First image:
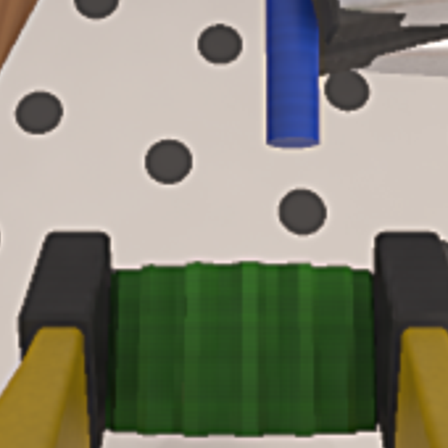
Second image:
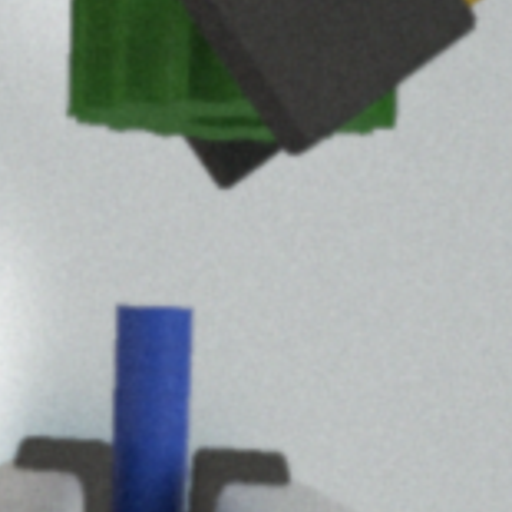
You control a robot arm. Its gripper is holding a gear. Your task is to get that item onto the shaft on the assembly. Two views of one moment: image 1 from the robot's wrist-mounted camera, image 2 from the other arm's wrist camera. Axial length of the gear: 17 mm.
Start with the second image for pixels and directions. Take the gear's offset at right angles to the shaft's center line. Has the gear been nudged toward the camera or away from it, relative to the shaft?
Away from it
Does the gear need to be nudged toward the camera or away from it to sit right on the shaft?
Toward it
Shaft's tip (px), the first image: [293, 143]
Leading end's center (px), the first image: [242, 274]
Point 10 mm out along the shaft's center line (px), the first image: [294, 224]
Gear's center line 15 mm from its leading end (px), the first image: [242, 414]
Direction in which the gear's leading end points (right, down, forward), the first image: [0.00, -0.96, 0.29]
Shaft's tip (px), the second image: [155, 305]
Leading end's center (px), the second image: [230, 122]
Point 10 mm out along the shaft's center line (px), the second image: [159, 187]
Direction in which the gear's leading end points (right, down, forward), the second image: [-0.03, 0.99, 0.10]
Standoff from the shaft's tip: 16.5 mm
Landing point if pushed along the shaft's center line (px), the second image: [223, 308]
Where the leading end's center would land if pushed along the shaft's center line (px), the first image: [242, 130]
